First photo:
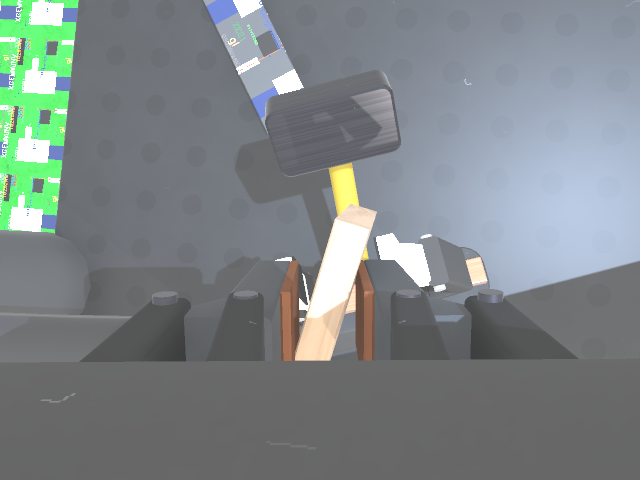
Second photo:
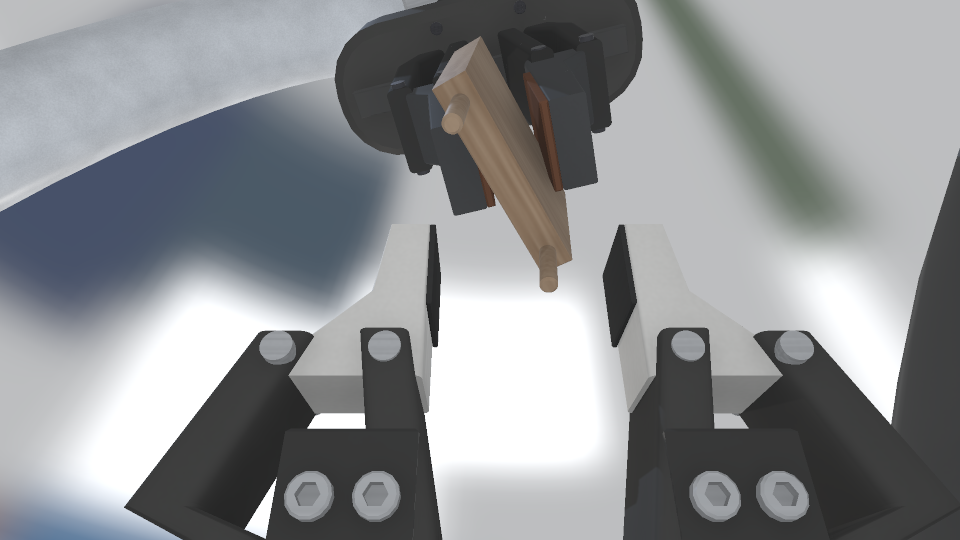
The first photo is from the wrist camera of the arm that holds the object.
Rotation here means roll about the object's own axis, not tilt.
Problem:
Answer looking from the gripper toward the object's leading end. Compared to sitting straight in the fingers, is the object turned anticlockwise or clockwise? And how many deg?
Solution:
Clockwise, 17°
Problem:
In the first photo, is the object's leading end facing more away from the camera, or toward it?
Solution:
Away
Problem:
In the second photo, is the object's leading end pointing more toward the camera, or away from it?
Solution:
Toward
